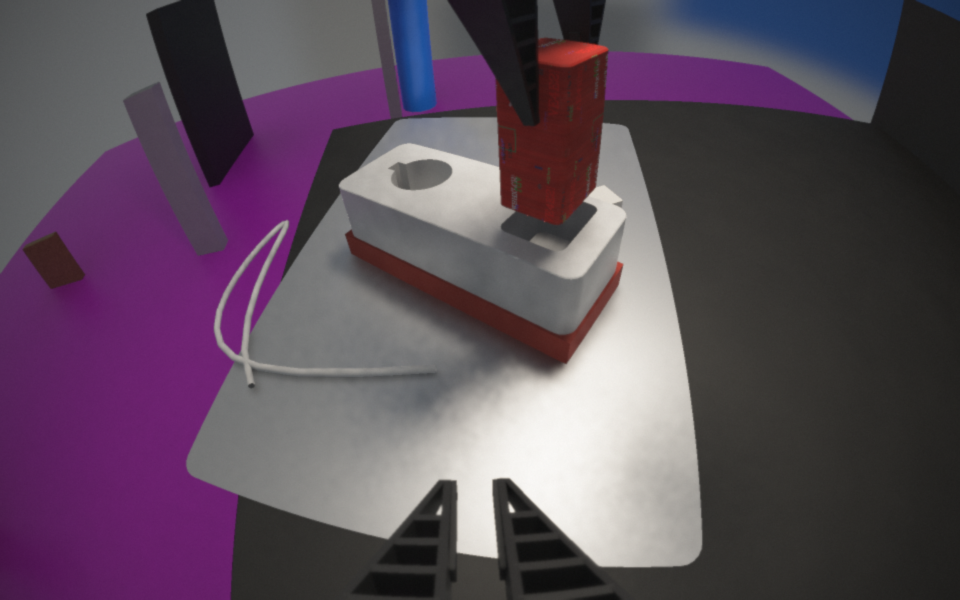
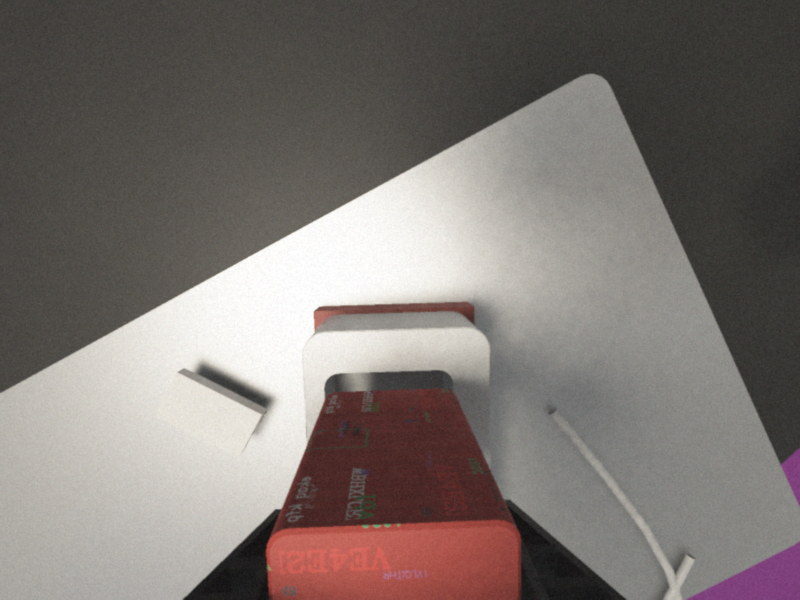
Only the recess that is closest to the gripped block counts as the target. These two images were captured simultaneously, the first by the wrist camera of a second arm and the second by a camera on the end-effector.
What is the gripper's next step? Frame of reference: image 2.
It's lined up and straight, so push it straight in.
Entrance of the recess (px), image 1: (550, 217)
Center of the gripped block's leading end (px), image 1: (550, 195)
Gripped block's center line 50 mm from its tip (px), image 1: (552, 117)
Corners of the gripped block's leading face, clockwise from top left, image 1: (499, 205), (542, 169), (596, 186), (559, 226)
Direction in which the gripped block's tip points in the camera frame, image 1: [0.06, 0.69, 0.72]
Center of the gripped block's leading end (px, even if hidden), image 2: (391, 438)
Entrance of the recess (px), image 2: (390, 420)
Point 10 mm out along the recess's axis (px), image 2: (390, 429)
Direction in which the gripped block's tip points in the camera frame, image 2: [-0.03, -0.12, 0.99]
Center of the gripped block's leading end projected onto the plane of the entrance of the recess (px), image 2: (391, 422)
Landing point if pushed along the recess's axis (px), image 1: (548, 217)
